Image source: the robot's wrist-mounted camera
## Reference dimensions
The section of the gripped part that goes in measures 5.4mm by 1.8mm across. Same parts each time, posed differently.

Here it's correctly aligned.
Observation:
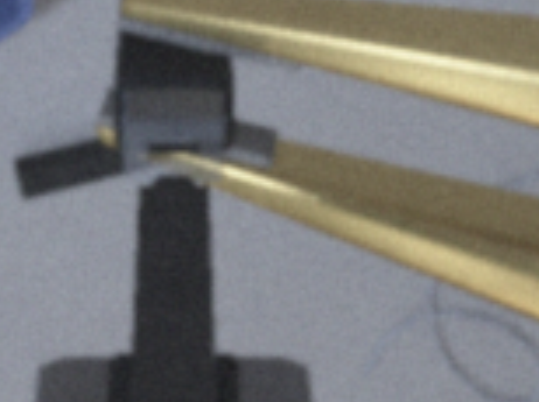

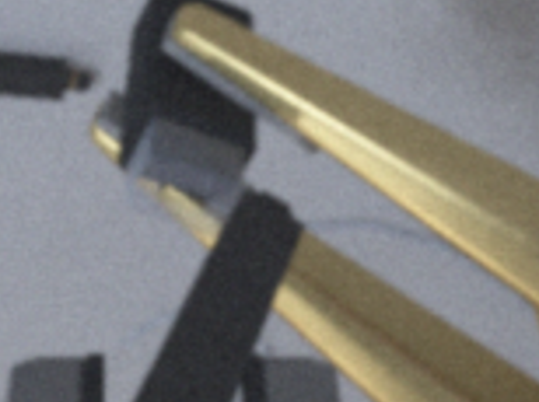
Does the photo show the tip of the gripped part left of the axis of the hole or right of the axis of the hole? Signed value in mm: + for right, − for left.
11
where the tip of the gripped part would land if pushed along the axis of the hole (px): [274, 196]
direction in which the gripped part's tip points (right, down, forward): [0.28, -0.43, 0.86]

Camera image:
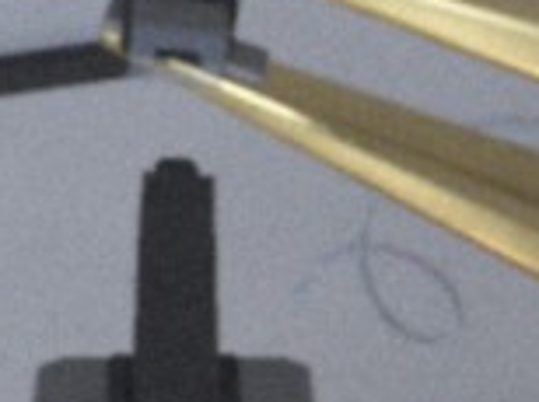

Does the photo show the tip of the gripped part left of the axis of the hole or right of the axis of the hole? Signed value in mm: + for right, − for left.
0
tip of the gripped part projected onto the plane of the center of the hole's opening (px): [177, 67]
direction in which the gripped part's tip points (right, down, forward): [0.00, -0.58, 0.82]

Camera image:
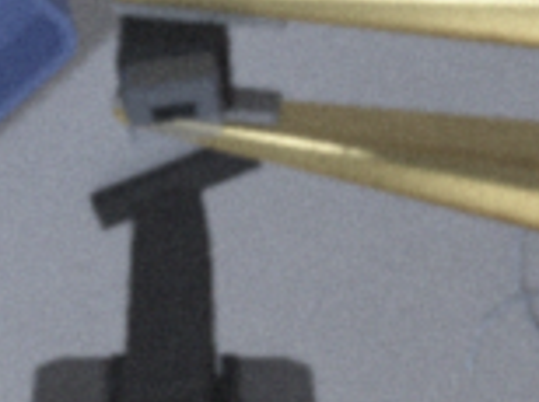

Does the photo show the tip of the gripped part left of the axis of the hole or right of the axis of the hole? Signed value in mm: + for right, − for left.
0
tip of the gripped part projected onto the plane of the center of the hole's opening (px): [174, 111]
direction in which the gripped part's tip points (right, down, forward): [-0.01, -0.46, 0.89]

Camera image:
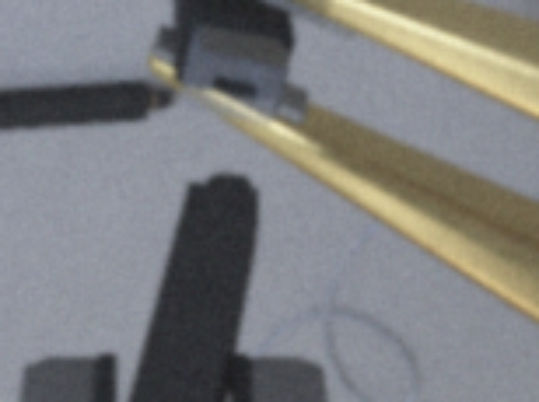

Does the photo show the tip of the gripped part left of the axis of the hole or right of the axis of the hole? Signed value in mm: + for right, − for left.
-1
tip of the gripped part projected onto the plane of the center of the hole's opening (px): [225, 88]
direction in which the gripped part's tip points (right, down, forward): [0.16, -0.52, 0.84]

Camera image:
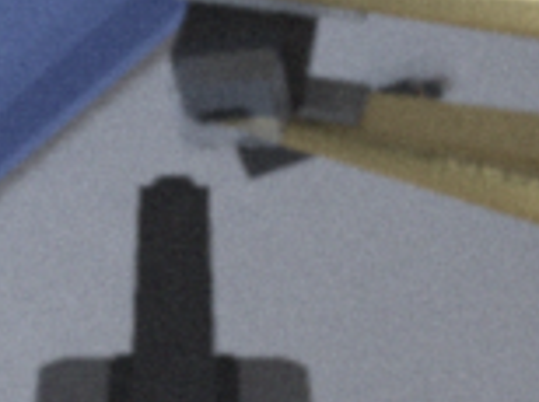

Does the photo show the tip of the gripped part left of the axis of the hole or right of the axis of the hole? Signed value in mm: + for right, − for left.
-4
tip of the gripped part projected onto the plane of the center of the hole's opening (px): [179, 162]
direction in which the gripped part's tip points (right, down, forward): [-0.01, -0.51, 0.86]
